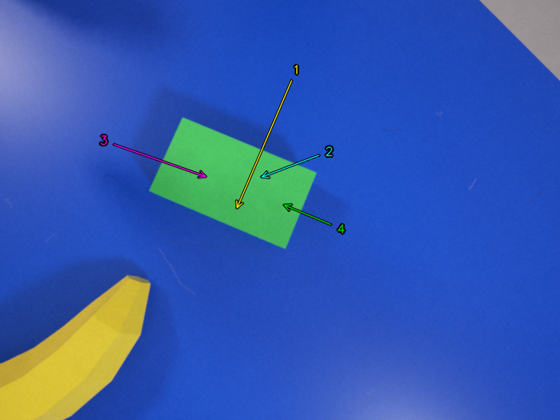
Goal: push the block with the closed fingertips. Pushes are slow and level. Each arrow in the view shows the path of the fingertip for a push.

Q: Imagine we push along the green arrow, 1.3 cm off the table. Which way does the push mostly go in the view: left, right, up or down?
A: left

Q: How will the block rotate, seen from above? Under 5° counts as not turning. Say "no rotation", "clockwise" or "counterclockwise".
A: no rotation
